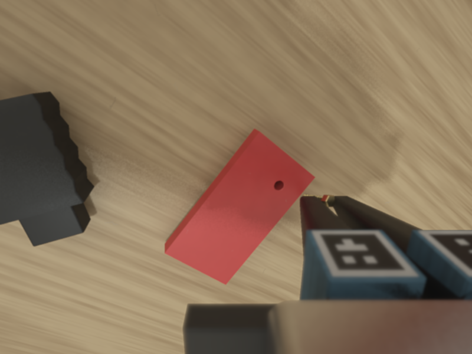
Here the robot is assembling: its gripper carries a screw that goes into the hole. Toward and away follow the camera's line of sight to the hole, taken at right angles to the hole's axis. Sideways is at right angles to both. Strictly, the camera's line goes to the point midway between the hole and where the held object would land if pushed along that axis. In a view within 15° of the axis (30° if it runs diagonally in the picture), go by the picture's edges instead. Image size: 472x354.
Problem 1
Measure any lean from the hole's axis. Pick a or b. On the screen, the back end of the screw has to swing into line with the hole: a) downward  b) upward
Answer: a
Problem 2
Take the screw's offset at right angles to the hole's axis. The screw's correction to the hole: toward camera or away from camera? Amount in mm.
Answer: Toward camera, 12 mm.
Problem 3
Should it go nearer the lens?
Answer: Yes
